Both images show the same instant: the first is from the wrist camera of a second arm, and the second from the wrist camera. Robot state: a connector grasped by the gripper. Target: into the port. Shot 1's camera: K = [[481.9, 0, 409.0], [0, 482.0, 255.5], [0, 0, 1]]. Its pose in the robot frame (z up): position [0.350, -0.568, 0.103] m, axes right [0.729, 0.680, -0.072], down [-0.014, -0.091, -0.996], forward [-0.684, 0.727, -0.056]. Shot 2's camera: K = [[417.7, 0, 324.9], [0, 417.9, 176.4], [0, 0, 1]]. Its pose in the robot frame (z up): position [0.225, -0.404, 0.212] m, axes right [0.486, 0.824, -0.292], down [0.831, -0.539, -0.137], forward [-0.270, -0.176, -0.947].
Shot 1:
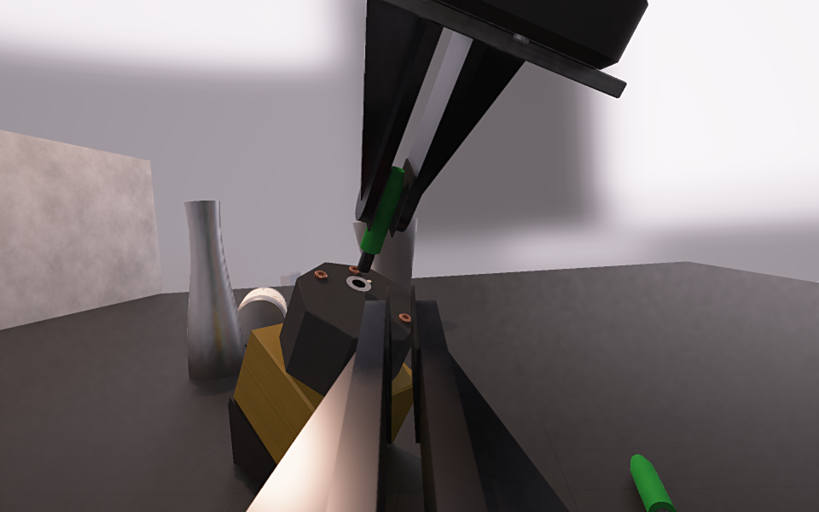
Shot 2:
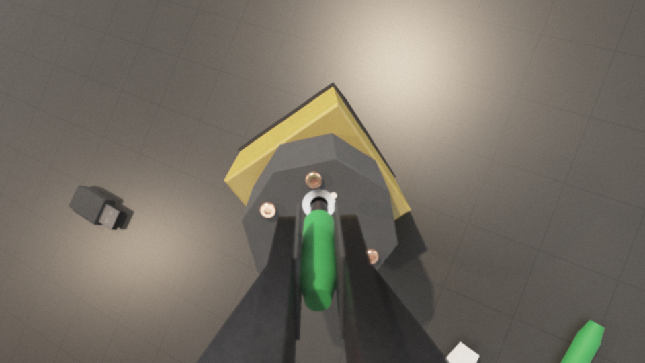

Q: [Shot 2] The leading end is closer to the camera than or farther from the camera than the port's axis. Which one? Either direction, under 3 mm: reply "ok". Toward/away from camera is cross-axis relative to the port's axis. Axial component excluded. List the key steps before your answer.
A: Shot 2: leading end at (319, 207), port at (319, 204)
Shot 1: leading end at (362, 270), port at (358, 283)
Let g be the gap along the axis, d the offset away from shot 2's camera, and s the offset to the right in shot 2
s ≈ 0.1 mm
In shot 2 it looks 1.0 mm out along the axis: 0.41 g + 0.91 d = 1.0
In shot 1 it looks 5.6 mm out along the axis: 0.86 g - 0.49 d + 0.14 s = 5.6
Solving: g = 5.7 mm, d = -1.5 mm
=> ok

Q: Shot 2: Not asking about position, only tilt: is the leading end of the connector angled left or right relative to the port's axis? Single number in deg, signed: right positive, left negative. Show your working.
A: Leading end at (319, 207)
30 mm back along its center line: (318, 258)
If it were straight, that would be at (321, 258)
The difference has a component of 2.7 px left
At about 4.05 px/mm, that's 2.7 / 4.05 = 0.7 mm
Its tail end leans asin(0.7 / 30) = 1° that way, so its leading end points right
=> 1

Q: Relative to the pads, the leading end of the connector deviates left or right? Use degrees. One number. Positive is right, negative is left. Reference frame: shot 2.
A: 1

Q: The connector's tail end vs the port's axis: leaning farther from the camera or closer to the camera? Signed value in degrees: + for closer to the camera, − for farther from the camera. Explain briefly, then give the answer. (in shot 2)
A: Leading end at (319, 207)
30 mm back along its center line: (318, 258)
If it were straight, that would be at (321, 258)
The difference has a component of 0.3 px closer to the camera
At about 3.51 px/mm, that's 0.3 / 3.51 = 0.1 mm
Its tail end leans asin(0.1 / 30) = 0° that way
=> 0

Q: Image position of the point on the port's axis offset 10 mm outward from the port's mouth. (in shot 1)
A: (366, 264)

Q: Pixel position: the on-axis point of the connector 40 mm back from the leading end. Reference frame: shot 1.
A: (392, 185)

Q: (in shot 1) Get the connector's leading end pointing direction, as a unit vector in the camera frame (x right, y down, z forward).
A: [-0.33, 0.84, 0.43]

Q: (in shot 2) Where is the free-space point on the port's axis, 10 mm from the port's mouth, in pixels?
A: (319, 218)

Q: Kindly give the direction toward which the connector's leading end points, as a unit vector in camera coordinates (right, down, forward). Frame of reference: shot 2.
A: [-0.01, -0.35, 0.94]

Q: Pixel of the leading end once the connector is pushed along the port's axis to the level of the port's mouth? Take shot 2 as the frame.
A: (319, 200)

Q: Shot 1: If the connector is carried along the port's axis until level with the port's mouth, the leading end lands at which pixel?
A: (358, 281)
